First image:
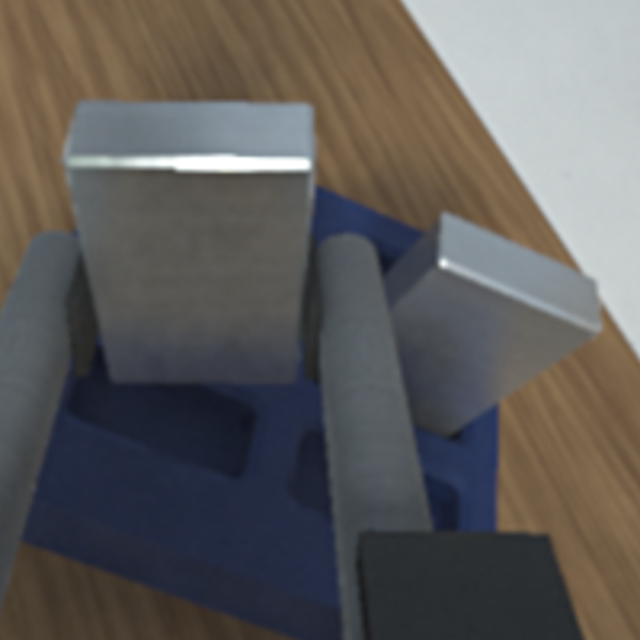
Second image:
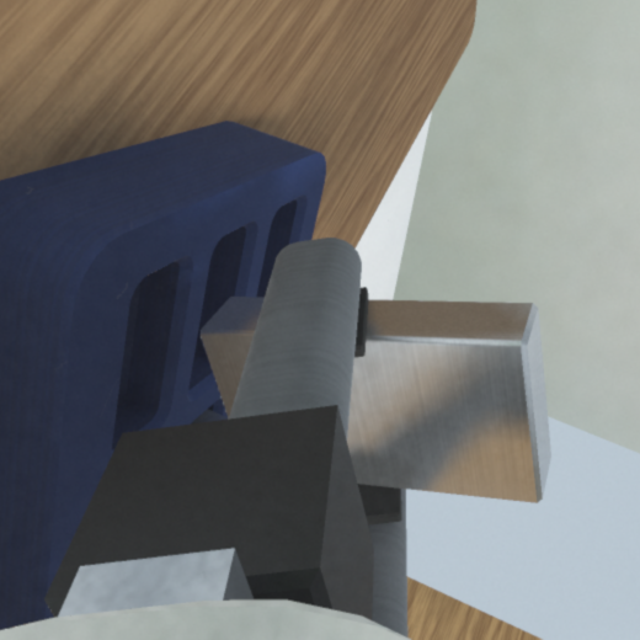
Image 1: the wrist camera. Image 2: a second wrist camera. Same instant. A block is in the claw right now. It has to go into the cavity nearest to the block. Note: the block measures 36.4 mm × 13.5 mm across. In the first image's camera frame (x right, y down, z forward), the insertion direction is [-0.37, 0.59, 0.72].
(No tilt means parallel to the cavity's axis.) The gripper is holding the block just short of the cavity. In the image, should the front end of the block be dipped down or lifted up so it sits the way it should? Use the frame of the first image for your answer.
up

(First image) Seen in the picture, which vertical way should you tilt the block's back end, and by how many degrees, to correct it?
Down, 4°

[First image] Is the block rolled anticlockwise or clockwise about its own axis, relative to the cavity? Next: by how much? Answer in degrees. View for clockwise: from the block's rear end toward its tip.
12° anticlockwise

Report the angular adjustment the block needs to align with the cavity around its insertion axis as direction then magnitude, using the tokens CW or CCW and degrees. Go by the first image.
CW 12

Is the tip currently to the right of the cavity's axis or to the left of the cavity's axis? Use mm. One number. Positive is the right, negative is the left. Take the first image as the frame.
2.1

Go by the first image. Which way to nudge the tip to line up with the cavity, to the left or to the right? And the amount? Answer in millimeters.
2.1 mm left

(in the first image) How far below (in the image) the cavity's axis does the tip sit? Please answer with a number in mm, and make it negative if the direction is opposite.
-4.5

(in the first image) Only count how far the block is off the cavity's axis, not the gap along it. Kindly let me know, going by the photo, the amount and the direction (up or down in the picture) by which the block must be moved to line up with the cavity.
Down, 4.5 mm

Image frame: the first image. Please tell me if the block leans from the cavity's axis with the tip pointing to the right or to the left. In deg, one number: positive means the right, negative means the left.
21

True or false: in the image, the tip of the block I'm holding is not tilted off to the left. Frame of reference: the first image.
True

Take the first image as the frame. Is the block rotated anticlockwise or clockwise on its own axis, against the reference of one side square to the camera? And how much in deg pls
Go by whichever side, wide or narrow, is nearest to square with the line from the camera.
6° clockwise
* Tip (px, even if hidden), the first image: (205,354)
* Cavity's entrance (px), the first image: (168,407)
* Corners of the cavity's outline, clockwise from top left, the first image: (93,337), (263,404), (246,479), (64,410)
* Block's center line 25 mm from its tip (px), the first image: (200,281)
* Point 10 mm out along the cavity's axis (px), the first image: (182,388)
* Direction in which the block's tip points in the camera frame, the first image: [-0.01, 0.68, 0.73]
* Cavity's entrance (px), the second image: (152,360)
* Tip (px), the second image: (236,385)
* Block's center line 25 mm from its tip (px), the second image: (346,393)
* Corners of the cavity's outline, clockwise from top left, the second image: (137,288), (189,261), (164,419), (115,459)
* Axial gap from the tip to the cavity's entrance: 17.3 mm
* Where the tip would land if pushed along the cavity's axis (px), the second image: (165,355)
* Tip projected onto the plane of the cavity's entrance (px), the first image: (179,388)

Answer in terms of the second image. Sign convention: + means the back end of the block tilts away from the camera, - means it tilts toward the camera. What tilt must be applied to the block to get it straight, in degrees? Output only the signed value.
+13
